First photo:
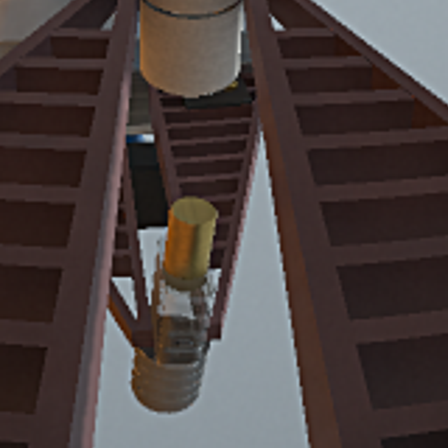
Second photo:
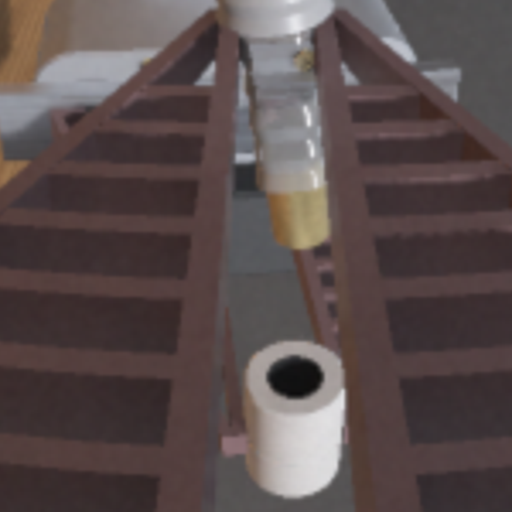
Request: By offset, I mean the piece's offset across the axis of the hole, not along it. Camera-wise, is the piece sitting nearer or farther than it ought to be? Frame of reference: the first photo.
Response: nearer
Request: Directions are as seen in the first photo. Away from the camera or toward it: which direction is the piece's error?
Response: Toward the camera.
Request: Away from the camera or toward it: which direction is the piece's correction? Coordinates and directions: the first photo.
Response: Away from the camera.
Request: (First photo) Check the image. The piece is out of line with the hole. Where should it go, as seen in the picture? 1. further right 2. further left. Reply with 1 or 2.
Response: 2
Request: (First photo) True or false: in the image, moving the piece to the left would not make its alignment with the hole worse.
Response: True
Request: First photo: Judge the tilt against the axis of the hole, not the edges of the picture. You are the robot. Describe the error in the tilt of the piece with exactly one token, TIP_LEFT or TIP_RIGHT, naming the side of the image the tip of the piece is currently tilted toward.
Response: TIP_RIGHT
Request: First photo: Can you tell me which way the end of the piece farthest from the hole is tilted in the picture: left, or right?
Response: Left
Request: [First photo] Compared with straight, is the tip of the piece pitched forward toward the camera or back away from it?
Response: The tip is pitched back away from the camera.
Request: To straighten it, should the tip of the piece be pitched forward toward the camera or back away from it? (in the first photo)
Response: The tip should be pitched forward toward the camera.
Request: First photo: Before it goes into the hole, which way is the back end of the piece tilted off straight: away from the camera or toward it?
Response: The back end is tilted 8° toward the camera.
